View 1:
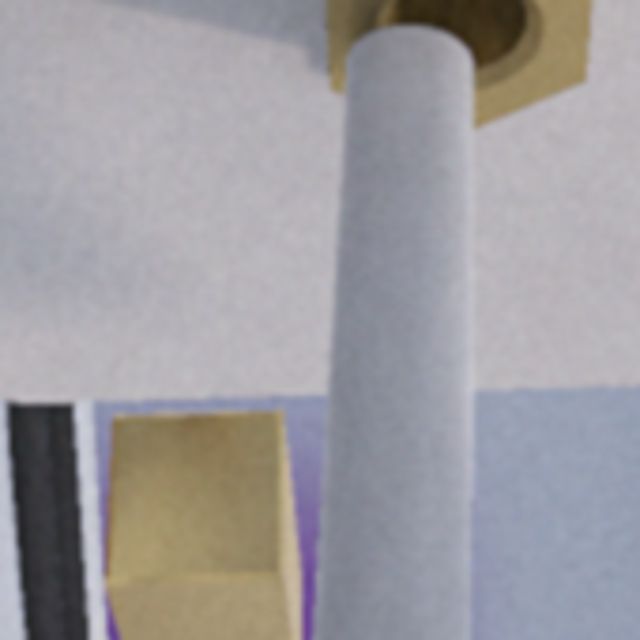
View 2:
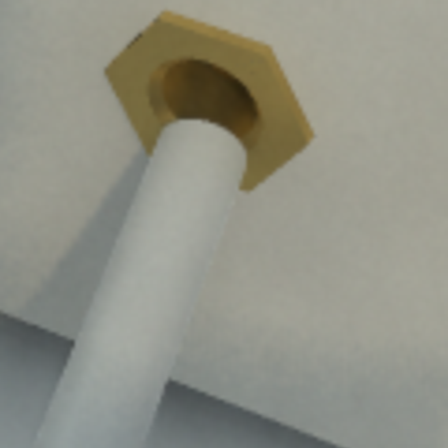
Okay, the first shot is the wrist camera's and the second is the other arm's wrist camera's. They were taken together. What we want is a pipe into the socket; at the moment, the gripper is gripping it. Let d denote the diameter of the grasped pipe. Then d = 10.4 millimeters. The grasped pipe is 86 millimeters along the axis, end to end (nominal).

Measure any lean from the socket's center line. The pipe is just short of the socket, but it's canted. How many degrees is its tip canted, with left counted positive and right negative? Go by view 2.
+8°
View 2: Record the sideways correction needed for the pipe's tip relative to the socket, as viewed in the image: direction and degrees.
Right, 8°
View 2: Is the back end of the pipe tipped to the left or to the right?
right
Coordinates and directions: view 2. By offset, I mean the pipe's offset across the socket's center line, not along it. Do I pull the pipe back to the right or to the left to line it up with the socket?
left
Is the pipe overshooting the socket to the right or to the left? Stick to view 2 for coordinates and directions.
right
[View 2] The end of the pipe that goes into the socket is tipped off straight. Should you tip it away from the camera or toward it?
away
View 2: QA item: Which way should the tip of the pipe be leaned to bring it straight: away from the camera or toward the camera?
The tip should be leaned 2° away from the camera.
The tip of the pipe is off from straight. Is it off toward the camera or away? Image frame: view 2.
toward
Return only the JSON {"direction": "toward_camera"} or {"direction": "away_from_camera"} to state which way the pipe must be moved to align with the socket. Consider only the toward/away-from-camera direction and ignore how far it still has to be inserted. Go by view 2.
{"direction": "toward_camera"}
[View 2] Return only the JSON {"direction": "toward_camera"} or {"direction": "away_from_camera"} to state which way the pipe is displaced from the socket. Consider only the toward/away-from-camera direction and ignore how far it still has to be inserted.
{"direction": "away_from_camera"}
